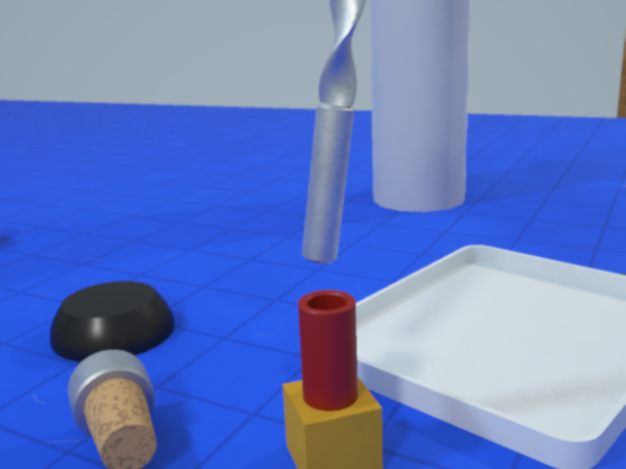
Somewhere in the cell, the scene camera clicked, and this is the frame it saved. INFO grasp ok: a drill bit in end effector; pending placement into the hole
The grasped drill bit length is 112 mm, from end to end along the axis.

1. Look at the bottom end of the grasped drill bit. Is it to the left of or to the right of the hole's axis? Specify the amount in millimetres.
2.0 mm left
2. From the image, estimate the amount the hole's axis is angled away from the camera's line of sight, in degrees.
66
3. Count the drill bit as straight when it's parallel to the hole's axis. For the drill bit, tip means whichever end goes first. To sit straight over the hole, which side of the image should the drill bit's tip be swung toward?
Right
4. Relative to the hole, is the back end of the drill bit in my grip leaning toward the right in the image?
Yes
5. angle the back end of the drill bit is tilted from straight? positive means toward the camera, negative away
-2°
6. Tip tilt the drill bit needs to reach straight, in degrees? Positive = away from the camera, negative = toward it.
+2°
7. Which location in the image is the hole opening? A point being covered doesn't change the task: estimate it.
(326, 300)
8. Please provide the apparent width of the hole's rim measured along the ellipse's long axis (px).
39
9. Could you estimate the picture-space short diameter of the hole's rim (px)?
16
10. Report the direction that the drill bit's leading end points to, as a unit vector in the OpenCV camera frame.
[-0.10, 0.95, 0.28]
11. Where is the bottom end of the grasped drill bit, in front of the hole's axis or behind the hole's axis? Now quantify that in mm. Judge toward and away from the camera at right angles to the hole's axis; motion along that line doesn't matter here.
8.9 mm behind
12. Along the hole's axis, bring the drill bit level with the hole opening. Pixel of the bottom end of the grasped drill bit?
(320, 290)
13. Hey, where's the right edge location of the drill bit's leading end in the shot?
(333, 260)
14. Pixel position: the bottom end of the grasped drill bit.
(319, 258)
